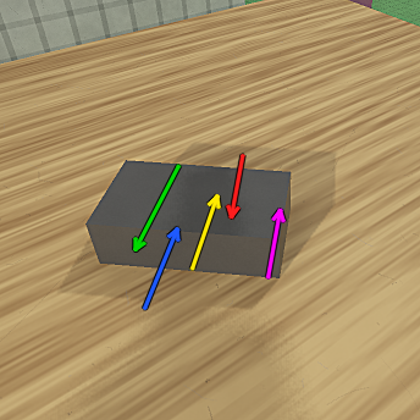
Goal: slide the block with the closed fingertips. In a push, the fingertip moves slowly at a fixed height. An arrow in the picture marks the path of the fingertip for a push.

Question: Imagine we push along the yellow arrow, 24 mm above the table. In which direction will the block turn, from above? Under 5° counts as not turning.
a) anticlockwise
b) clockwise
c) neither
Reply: a
